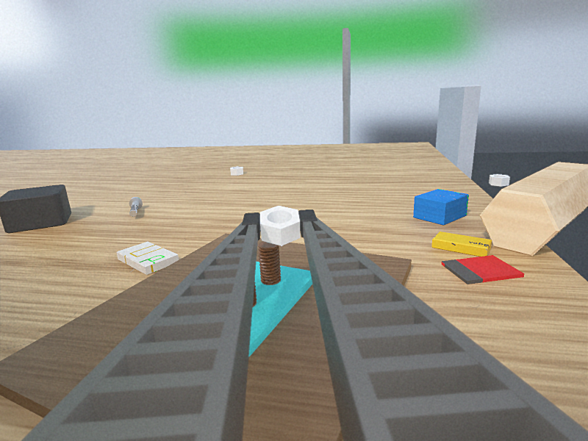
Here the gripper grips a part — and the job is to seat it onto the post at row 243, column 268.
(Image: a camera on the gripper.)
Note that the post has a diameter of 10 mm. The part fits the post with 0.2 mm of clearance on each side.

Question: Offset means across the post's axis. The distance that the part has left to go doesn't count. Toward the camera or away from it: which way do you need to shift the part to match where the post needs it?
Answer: Away
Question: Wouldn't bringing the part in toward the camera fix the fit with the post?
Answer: No
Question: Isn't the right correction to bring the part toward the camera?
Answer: No
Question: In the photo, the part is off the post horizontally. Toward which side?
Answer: The right side
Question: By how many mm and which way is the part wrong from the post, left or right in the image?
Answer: 5.6 mm right
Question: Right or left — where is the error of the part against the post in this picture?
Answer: Right
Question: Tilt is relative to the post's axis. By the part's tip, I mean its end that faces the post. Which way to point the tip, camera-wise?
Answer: Toward the camera.
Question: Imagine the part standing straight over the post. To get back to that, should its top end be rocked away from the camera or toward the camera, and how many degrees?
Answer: Away from the camera, 13.5 degrees.
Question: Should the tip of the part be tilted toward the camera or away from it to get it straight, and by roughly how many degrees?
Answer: Toward the camera, 13.5°
